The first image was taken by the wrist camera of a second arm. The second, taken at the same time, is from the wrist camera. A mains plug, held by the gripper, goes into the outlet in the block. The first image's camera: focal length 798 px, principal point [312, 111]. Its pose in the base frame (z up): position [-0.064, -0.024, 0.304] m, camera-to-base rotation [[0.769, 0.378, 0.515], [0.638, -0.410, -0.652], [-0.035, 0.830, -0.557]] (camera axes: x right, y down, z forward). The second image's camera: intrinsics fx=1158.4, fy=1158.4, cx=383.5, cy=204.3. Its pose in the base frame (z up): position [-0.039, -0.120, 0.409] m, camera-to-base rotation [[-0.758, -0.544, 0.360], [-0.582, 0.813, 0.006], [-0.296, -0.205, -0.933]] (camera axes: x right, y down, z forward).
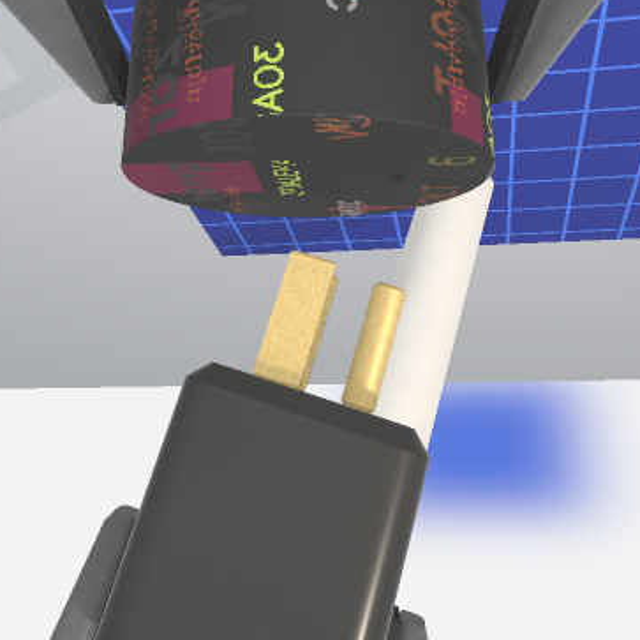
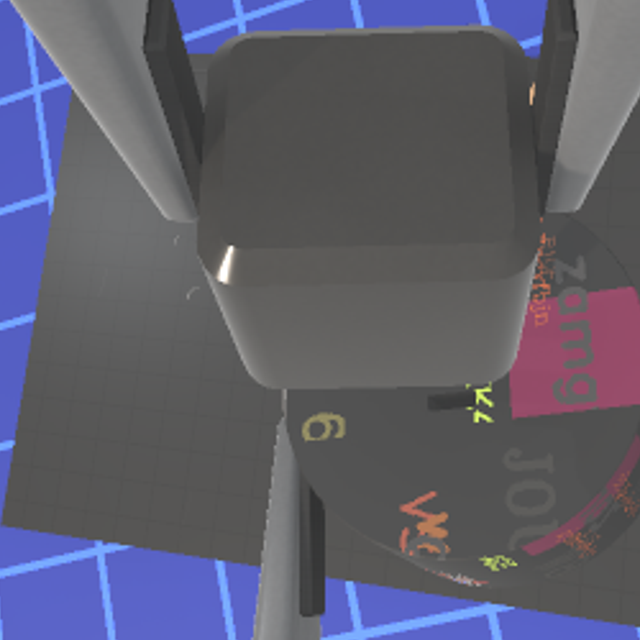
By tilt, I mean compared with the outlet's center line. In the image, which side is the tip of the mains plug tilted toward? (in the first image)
Right

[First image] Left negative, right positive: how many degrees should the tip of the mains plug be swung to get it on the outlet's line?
-18°

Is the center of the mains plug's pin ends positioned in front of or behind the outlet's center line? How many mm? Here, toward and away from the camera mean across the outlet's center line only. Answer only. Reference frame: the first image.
0 mm
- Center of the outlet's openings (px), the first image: [349, 178]
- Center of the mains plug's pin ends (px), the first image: [351, 274]
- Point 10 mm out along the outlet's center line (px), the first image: [350, 244]
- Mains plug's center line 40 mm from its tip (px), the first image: [262, 576]
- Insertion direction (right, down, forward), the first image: [0.00, -0.94, 0.34]
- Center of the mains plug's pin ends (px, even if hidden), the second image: [383, 332]
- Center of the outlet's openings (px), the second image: [416, 362]
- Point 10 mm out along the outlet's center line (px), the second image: [394, 340]
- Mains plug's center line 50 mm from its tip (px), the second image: [367, 149]
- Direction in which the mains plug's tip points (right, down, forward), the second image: [0.03, 0.45, 0.89]
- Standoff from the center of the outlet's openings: 14 mm
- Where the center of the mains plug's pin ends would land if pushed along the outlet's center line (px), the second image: [416, 365]
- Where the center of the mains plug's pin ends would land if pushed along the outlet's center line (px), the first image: [349, 177]

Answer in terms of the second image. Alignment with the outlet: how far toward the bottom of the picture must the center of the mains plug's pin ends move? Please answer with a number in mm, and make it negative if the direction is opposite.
0

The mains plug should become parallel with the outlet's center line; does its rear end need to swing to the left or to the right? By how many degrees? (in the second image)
Left, 18 degrees

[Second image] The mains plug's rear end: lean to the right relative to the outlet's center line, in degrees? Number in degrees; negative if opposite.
+18
